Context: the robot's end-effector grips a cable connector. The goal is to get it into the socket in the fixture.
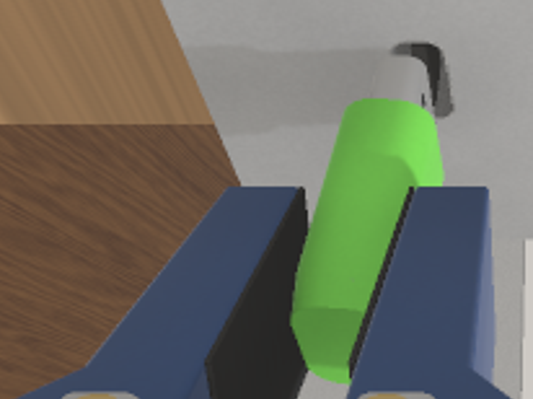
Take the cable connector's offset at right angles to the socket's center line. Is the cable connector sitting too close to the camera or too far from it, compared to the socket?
Too far
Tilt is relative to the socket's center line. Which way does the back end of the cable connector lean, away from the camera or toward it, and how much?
Toward the camera, 3 degrees.
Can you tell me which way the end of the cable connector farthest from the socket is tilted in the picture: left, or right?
Left
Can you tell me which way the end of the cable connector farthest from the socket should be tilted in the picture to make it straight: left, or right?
Right
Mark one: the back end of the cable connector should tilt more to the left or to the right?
right
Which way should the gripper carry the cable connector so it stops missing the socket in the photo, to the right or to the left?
It should carry it to the right.
